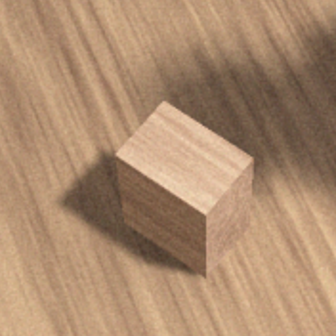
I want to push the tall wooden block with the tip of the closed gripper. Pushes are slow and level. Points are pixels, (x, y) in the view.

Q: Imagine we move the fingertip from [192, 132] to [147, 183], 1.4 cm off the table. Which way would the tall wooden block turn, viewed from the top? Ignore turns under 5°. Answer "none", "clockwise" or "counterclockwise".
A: counterclockwise
